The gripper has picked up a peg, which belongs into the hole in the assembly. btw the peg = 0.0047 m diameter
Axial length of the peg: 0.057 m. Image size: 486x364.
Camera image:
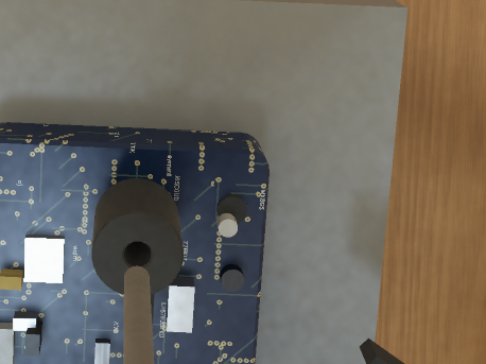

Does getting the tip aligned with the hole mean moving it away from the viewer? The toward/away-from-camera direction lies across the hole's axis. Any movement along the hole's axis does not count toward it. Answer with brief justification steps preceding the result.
Tip at x=136, y=276, hole at x=137, y=255
Gap along the axis ≈ 11.8 mm
Pushed straight in, it lands at x=135, y=246
Its miss has a component of 8.6 px toward the viewer
Scale that way ≈ 4.74 px/mm
Offset = 8.6 / 4.74 = 1.8 mm
So: yes
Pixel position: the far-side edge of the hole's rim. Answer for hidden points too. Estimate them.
x=138, y=267
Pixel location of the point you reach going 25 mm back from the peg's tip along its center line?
x=138, y=358
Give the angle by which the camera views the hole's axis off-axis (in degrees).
27 degrees
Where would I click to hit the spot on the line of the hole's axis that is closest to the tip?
x=138, y=285
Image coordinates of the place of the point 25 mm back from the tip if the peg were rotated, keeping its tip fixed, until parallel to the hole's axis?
x=138, y=358
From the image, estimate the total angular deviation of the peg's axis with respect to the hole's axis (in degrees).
0 degrees
